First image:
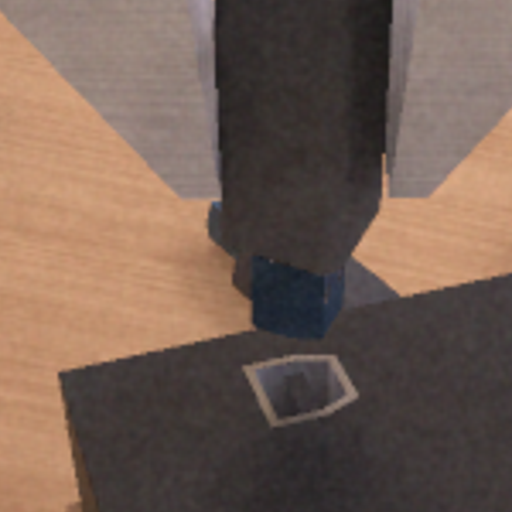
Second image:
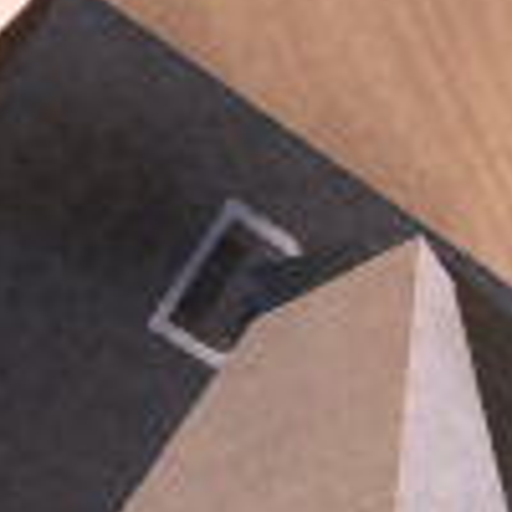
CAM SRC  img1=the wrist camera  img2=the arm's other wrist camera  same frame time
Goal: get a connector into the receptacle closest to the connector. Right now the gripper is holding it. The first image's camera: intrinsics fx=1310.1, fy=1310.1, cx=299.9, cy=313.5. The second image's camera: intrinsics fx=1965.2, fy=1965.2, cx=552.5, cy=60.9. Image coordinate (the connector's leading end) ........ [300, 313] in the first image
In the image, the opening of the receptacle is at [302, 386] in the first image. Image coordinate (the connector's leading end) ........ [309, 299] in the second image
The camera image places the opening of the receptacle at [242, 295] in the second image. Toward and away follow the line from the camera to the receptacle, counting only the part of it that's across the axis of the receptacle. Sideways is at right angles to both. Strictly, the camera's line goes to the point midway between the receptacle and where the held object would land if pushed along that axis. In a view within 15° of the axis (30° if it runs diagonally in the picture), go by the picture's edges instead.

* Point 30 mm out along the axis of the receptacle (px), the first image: [292, 133]
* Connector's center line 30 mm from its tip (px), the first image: [305, 65]
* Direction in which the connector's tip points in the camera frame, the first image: [-0.01, 0.72, 0.69]
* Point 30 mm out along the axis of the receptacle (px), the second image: [435, 404]
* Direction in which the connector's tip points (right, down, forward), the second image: [-0.44, -0.24, 0.87]
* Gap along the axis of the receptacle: 7.9 mm
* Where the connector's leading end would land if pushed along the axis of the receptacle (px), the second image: [264, 275]
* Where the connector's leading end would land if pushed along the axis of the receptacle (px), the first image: [302, 373]
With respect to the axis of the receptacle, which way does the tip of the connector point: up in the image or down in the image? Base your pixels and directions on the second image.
Up
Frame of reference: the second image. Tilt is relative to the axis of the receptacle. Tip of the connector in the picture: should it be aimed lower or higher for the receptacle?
lower
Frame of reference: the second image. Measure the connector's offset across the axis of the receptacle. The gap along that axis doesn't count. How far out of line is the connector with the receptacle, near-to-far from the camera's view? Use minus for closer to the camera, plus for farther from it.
+0.8 mm
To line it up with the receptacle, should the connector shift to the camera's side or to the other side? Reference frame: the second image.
the camera's side
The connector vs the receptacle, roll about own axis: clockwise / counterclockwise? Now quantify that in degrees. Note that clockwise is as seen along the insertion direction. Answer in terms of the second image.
Clockwise, 42°
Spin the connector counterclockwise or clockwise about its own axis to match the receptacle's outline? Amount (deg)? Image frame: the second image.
Counterclockwise, 42°
